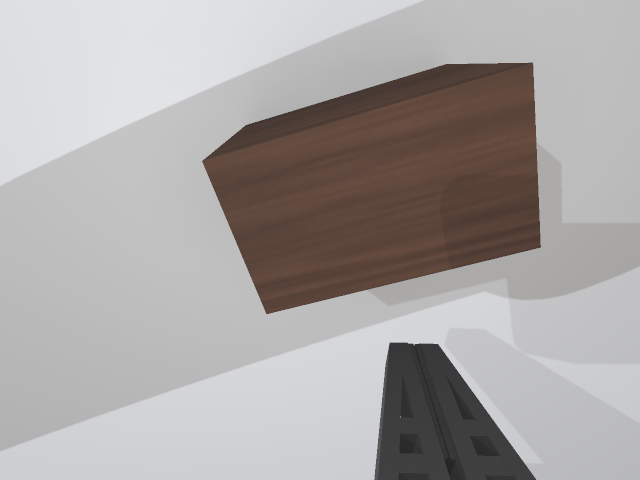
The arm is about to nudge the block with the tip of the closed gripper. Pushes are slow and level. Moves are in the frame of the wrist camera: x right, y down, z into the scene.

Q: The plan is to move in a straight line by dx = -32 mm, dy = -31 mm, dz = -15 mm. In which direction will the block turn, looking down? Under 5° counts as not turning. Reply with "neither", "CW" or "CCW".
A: CW
